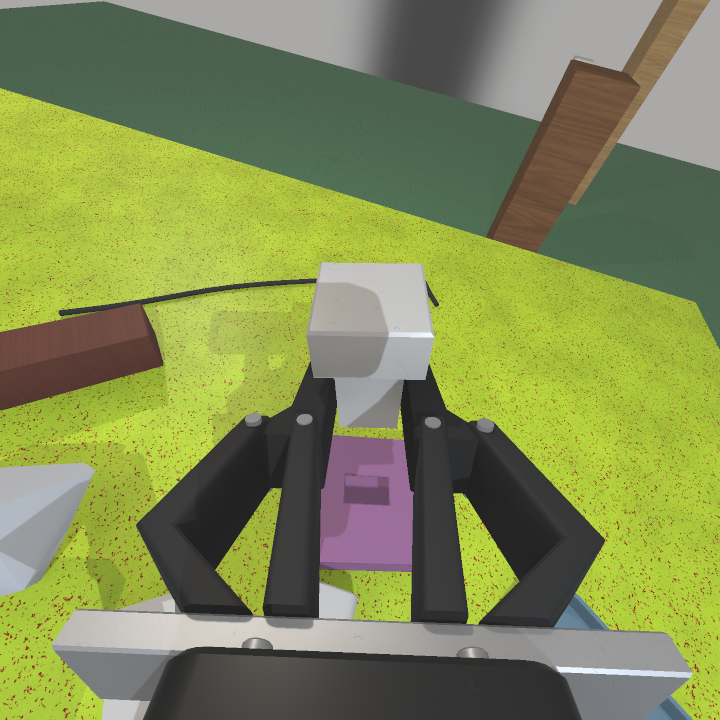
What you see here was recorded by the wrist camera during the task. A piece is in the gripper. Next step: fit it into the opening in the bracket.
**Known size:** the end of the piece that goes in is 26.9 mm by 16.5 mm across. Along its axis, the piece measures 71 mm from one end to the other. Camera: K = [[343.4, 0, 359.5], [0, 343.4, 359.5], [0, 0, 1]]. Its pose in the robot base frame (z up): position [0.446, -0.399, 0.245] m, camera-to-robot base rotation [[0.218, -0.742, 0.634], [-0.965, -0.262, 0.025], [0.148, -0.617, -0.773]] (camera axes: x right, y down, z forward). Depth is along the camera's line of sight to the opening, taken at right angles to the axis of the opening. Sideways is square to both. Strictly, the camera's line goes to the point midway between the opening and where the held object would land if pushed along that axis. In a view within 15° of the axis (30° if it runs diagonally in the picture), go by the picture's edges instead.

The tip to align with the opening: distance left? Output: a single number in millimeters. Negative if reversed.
-15.1

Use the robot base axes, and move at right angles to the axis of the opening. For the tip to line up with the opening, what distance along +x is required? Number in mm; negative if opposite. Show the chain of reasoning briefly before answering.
Move right ≈ 15.1 mm, along [-0.16, -0.99, 0.00]
Move to the far side ≈ -8.1 mm, along [0.99, -0.16, 0.00]
x: 15.1 × -0.16 + -8.1 × 0.99 = -10.4 mm
=> -10.4

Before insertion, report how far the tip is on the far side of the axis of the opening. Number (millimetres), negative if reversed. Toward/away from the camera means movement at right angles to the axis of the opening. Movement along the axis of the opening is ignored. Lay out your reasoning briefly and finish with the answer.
Tip at (368, 412), opening at (367, 489)
Gap along the axis ≈ 70.4 mm
Pushed straight in, it lands at (350, 467)
Its miss has a component of 12.6 px to the far side
Scale that way ≈ 1.55 px/mm
Offset = 12.6 / 1.55 = 8.1 mm
=> 8.1

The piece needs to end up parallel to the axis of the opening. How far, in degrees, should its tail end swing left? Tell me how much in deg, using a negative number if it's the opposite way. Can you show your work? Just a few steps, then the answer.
Tip at (368, 412)
50 mm back along its center line: (369, 339)
If it were straight, that would be at (391, 345)
The difference has a component of 21.8 px left
At about 2.68 px/mm, that's 21.8 / 2.68 = 8.1 mm
Its tail end leans asin(8.1 / 50) = 9° that way, so its tip points right
=> -9

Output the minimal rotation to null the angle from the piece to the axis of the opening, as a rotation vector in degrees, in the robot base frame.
[9, -1, 0]

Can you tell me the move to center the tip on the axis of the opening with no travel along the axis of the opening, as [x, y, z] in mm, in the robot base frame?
[-10.5, -13.6, 0.0]

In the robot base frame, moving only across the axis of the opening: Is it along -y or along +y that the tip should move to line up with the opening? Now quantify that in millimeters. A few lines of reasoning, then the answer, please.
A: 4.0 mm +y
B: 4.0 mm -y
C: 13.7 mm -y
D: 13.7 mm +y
Move right ≈ 15.1 mm, along [-0.16, -0.99, 0.00]
Move to the far side ≈ -8.1 mm, along [0.99, -0.16, 0.00]
y: 15.1 × -0.99 + -8.1 × -0.16 = -13.7 mm
=> C
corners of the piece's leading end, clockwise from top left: (341, 398), (395, 399), (397, 428), (339, 427)
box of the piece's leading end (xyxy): [339, 398, 397, 428]
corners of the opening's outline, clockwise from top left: (345, 474), (388, 476), (389, 504), (344, 502)
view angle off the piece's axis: 33°
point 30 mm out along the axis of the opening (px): (376, 471)
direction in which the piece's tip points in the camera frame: [0.01, 0.66, 0.75]
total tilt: 9°
